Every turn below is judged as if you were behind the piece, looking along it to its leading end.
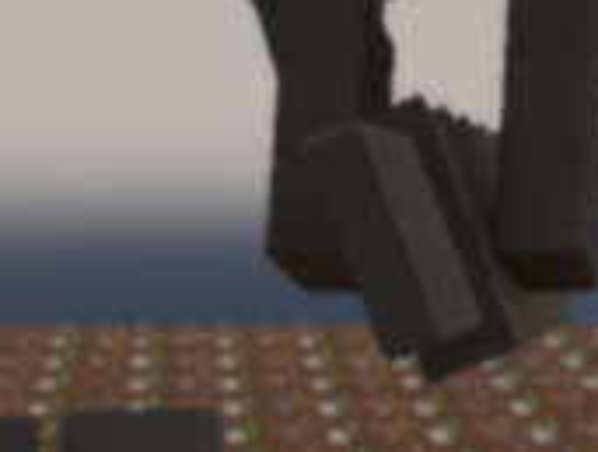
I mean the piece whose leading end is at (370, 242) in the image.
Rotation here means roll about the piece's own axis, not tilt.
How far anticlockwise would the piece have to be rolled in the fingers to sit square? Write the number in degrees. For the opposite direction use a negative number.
+21

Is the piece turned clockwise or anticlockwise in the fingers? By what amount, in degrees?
Clockwise, 21 degrees
